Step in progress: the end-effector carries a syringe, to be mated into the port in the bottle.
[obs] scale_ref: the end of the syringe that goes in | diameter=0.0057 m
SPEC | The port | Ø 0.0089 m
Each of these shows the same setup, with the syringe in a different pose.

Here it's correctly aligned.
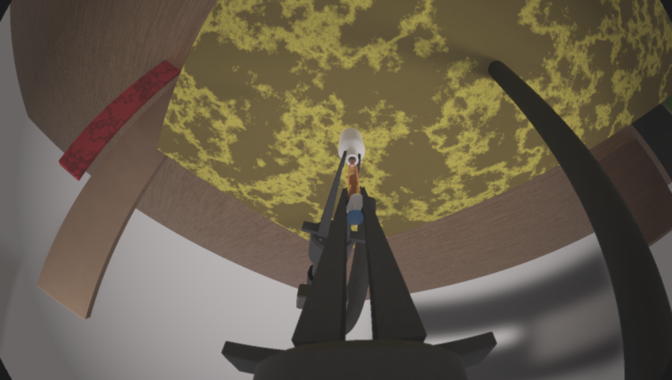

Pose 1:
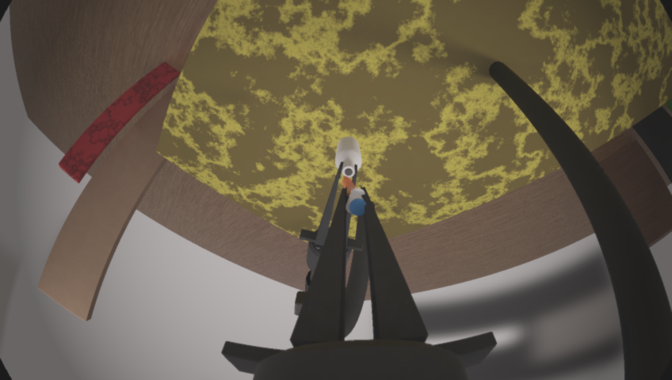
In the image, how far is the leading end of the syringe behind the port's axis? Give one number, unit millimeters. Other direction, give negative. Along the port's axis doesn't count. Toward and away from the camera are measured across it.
+6.3

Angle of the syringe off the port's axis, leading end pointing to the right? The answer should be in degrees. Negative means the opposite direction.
-5

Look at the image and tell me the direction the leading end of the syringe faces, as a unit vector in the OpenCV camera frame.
[-0.03, -0.22, 0.98]

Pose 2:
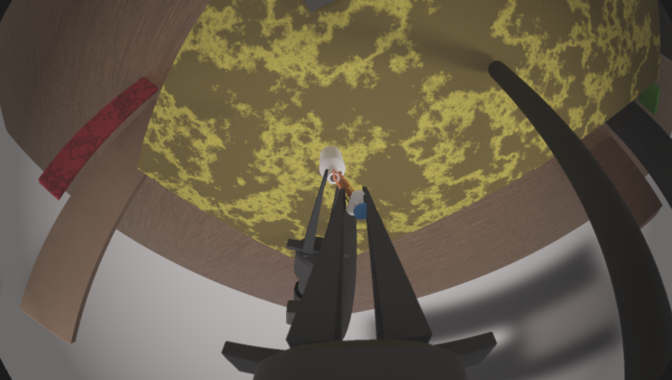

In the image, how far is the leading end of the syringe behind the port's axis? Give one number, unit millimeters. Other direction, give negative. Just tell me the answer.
-10.6

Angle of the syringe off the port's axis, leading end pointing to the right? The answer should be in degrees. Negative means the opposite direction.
-7

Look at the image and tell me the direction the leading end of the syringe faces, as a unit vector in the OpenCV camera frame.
[-0.17, -0.31, 0.94]

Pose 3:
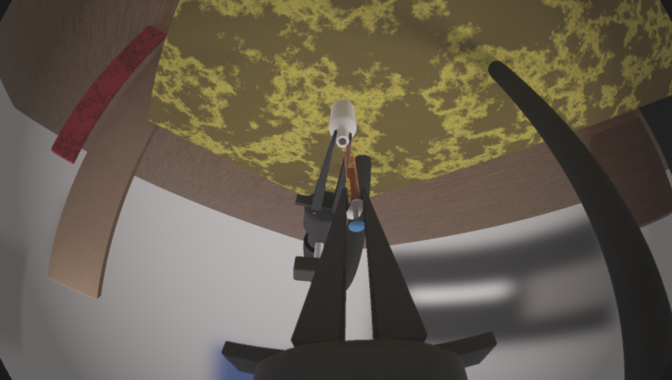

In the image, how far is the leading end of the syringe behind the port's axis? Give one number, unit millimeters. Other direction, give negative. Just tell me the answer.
+1.2

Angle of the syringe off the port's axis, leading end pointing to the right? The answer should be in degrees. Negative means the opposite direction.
-2

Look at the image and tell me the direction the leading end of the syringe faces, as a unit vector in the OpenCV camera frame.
[-0.01, -0.62, 0.78]
